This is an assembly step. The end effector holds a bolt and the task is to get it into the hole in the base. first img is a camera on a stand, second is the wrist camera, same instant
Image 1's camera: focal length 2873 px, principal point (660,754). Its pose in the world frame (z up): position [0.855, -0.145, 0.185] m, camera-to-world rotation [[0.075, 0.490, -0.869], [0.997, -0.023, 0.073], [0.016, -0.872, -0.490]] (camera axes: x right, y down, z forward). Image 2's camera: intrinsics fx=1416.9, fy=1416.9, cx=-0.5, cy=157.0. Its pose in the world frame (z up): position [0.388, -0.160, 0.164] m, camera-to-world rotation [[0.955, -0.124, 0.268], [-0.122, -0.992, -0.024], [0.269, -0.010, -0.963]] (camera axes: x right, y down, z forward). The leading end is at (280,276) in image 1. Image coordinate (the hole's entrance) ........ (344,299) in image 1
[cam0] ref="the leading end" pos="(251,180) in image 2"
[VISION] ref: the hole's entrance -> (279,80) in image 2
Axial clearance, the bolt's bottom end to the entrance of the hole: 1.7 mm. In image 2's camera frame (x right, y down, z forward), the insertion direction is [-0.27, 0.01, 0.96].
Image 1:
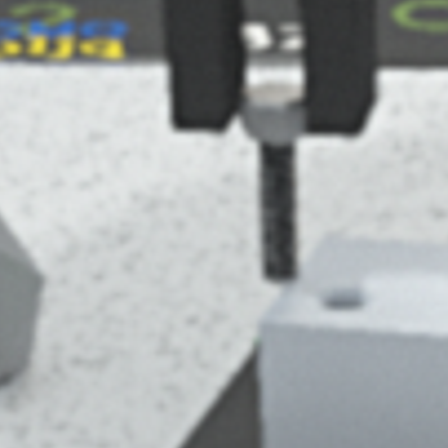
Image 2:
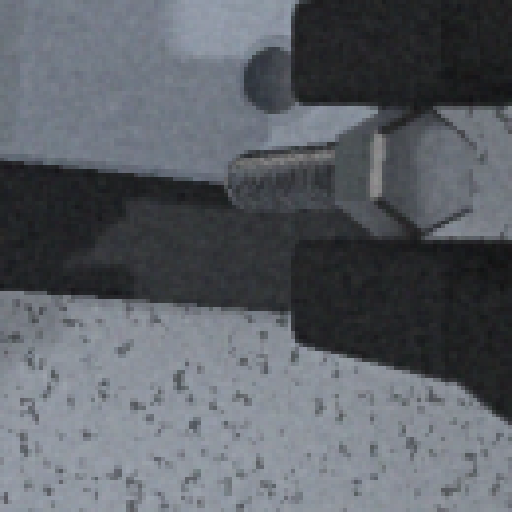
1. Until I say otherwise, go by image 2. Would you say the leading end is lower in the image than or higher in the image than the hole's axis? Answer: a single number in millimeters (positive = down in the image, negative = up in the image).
9.7

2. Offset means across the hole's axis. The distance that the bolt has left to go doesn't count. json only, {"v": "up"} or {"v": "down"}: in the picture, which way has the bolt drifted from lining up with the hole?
{"v": "down"}

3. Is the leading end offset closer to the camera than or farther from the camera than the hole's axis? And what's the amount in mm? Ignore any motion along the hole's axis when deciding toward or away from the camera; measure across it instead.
Closer, 4.5 mm

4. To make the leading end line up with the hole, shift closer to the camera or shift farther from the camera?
Farther
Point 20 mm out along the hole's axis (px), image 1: (338,166)

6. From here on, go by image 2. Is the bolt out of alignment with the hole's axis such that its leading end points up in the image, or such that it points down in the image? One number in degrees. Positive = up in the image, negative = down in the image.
-1.7

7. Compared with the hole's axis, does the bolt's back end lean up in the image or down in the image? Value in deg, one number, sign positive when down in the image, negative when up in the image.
-1.7
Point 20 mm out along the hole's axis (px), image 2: (386,65)
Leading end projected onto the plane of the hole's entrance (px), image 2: (243,180)
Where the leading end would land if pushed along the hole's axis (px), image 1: (281,287)

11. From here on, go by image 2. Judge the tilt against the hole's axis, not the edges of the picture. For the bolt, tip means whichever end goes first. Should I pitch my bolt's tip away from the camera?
Yes.

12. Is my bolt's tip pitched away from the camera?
No.
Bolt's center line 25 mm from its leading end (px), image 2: (402,172)
